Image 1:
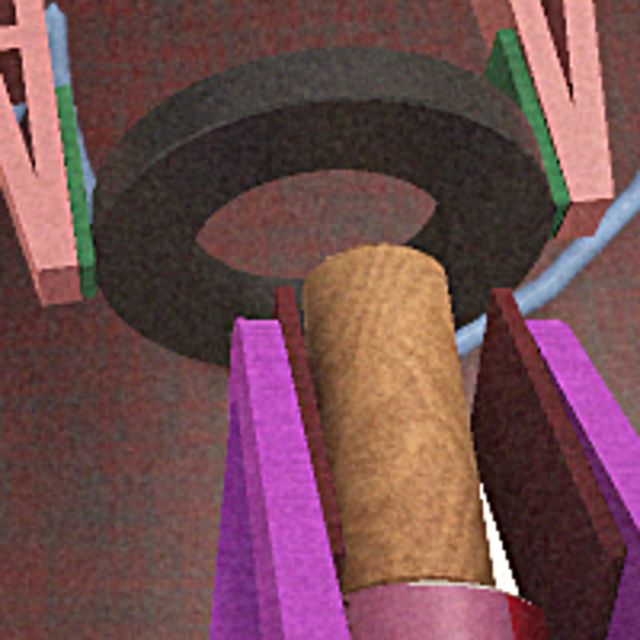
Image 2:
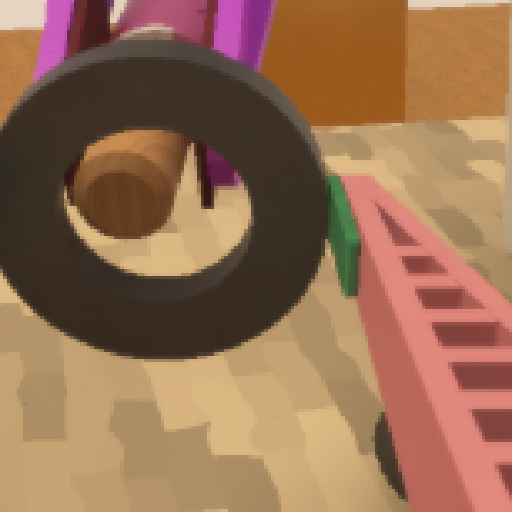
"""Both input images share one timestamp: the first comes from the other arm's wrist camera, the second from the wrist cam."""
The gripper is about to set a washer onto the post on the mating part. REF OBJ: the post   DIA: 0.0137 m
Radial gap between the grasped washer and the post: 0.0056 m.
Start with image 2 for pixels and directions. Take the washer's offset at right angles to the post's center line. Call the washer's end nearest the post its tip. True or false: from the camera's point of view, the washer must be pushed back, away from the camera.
True
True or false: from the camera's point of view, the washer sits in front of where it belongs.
True
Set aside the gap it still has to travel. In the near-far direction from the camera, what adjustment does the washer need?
Move it farther from the camera.
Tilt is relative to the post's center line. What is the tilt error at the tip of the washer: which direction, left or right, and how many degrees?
Left, 2°
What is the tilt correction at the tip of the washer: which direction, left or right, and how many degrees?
Right, 2°
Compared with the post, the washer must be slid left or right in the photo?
Left
